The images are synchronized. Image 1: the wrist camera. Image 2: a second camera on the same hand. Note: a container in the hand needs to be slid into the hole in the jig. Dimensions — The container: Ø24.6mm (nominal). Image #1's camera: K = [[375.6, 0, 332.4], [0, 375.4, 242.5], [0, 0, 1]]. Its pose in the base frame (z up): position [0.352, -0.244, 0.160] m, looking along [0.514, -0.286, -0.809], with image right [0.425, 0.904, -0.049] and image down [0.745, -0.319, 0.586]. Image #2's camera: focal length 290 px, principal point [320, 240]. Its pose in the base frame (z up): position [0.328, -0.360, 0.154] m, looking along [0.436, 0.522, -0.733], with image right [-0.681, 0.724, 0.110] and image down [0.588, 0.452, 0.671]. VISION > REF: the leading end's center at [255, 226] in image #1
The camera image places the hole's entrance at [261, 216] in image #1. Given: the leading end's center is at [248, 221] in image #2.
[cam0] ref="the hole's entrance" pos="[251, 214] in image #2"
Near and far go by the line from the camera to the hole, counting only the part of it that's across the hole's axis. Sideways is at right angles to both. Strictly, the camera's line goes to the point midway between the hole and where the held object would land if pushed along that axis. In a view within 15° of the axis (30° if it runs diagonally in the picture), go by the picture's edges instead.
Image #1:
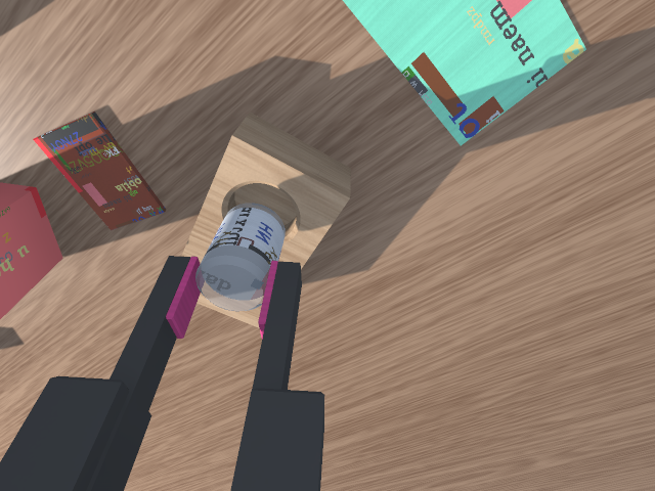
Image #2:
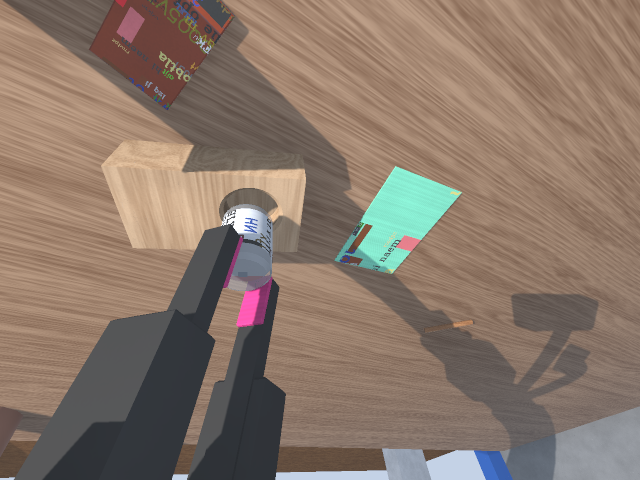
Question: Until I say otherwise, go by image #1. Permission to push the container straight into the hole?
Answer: Yes. It's lined up and straight, so slide it straight in.
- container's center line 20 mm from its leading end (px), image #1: [243, 257]
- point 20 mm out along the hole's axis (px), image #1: [250, 244]
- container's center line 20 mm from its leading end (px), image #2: [245, 248]
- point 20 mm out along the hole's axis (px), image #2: [248, 239]
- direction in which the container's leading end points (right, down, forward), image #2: [-0.11, -0.67, 0.73]
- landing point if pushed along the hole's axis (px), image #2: [249, 213]
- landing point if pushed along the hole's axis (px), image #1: [259, 218]
